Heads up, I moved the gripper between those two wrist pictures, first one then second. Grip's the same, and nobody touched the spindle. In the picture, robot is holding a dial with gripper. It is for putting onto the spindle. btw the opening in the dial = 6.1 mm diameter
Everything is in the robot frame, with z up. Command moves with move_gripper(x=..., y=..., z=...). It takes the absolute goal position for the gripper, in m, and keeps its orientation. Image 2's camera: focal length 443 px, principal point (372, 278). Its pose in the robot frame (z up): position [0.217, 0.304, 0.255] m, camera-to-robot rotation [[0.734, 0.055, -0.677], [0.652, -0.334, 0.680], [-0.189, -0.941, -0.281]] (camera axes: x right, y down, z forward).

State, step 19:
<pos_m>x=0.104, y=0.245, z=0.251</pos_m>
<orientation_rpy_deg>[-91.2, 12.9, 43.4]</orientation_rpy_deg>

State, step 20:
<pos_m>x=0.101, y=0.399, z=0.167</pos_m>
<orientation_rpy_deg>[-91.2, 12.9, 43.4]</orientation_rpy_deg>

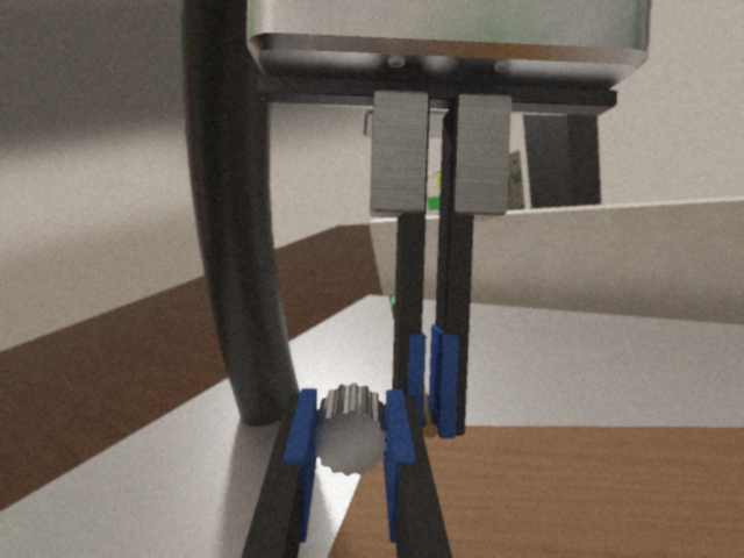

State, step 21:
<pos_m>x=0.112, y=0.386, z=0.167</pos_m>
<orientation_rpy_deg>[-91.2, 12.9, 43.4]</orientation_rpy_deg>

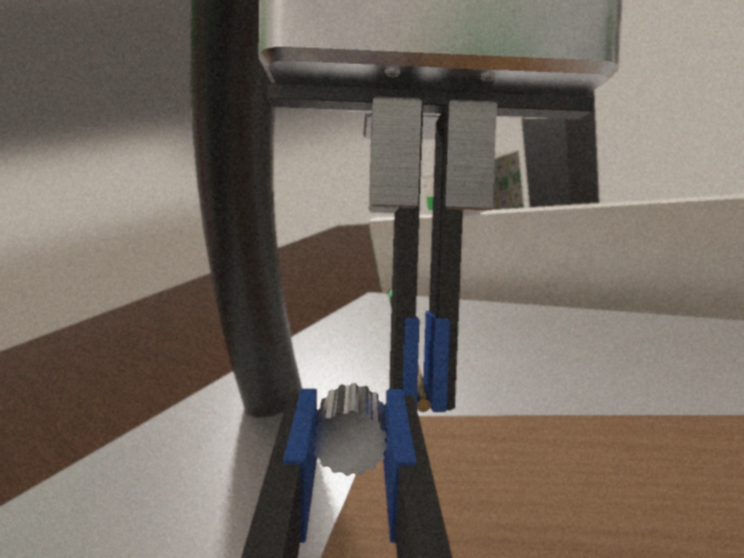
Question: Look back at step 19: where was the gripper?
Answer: x=0.104, y=0.245, z=0.251
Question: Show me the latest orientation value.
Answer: [-91.2, 12.9, 43.4]
